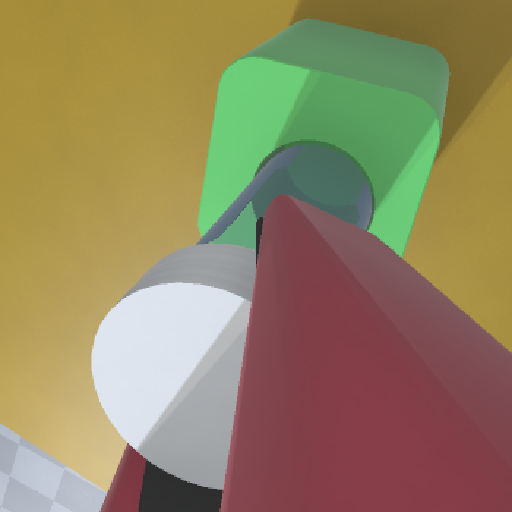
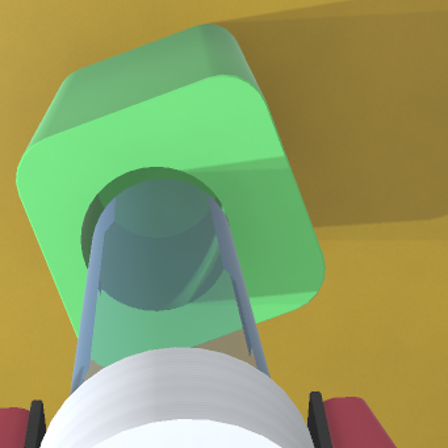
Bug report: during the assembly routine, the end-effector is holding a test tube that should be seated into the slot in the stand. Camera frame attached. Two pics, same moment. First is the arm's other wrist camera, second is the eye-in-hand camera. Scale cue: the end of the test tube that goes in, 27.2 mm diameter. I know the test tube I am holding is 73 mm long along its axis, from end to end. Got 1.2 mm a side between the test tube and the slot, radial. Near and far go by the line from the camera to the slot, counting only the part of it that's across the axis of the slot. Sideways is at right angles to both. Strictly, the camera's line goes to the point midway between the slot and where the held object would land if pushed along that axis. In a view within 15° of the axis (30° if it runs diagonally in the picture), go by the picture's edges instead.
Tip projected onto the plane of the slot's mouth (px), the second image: (162, 240)
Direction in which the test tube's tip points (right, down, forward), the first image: [0.28, -0.38, 0.88]
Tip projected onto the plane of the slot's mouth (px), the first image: (314, 197)
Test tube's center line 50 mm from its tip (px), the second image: (172, 417)
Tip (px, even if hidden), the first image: (313, 200)
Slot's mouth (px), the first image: (311, 201)
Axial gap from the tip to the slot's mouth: 2.0 mm
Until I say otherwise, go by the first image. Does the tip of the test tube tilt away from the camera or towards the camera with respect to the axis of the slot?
Away
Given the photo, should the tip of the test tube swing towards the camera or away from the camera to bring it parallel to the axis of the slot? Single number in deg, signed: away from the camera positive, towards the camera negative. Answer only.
-2
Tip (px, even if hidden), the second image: (162, 244)
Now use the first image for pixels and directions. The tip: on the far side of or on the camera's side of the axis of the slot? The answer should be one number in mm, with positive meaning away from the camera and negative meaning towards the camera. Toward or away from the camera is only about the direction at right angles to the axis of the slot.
-1.2
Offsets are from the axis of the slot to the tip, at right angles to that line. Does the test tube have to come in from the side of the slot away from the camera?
No
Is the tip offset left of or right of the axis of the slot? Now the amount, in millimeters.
Right, 0.3 mm
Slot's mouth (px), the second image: (155, 239)
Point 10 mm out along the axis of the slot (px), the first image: (301, 218)
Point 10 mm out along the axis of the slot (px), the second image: (155, 264)
